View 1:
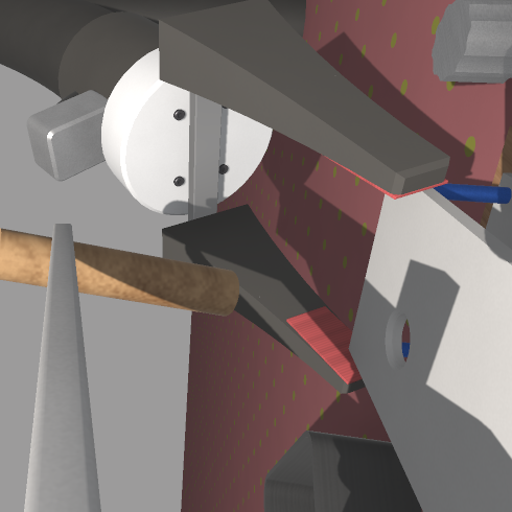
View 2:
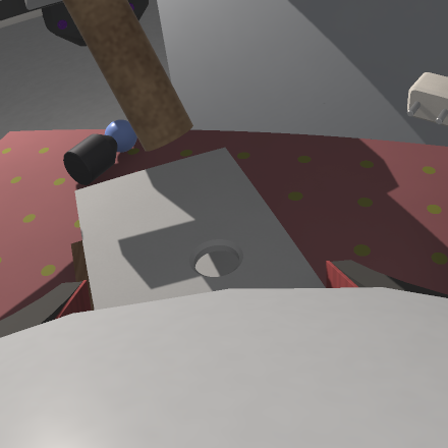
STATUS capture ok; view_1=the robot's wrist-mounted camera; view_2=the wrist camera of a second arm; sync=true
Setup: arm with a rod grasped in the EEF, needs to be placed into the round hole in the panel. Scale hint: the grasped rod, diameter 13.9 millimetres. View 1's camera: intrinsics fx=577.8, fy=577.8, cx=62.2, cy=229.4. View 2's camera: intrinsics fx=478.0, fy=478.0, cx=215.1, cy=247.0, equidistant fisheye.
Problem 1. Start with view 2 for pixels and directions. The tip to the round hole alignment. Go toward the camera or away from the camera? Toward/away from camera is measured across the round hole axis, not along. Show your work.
View 2: tip at [168, 137], round hole at [216, 257]
View 1: tip at [226, 293], round hole at [397, 339]
Let g be the gap along the axis, d the offset away from view 2's camera, and s the offset to the right in view 2
s ≈ -7.1 mm
In view 2 it looks 31.8 mm out along the axis: 0.73 g + 0.68 d + 0.02 s = 31.8
In view 1 it looks 44.4 mm out along the axis: 0.94 g - 0.27 d + 0.22 s = 44.4
Solving: g = 47.7 mm, d = -4.2 mm
Answer: Away

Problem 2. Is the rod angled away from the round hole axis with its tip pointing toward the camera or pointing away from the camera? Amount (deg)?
17 deg toward
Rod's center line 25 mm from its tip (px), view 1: [149, 279]
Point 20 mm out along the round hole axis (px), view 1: [322, 331]
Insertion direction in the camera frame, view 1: [0.98, 0.09, -0.18]
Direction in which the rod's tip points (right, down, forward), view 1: [0.96, 0.18, 0.23]
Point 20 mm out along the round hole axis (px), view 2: [208, 208]
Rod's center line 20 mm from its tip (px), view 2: [131, 68]
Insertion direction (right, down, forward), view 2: [0.12, 0.74, 0.67]
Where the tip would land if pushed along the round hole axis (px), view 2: [195, 270]
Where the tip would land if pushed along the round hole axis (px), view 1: [399, 310]
